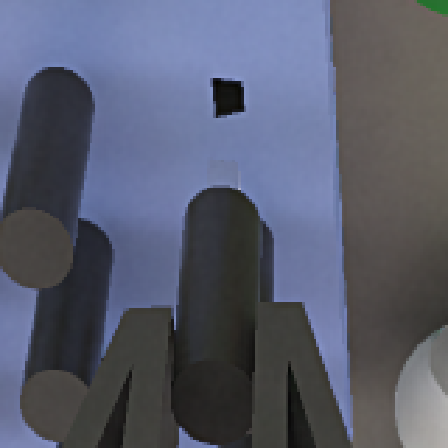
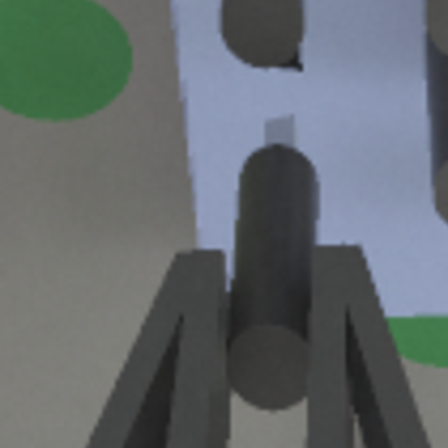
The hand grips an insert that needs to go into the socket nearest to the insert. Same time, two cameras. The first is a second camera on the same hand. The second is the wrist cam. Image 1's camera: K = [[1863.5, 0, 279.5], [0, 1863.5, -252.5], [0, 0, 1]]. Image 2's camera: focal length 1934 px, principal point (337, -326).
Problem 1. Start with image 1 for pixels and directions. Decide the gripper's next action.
It's lined up and straight, so guide it straight in.
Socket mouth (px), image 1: (228, 97)
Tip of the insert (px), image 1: (224, 176)
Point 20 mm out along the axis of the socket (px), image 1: (222, 236)
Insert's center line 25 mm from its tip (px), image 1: (215, 379)
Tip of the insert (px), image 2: (281, 133)
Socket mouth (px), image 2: (285, 51)
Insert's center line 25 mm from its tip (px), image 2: (272, 344)
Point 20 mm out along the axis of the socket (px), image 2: (278, 196)
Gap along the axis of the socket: 12 mm
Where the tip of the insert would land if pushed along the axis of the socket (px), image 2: (285, 51)
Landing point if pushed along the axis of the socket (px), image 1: (228, 97)
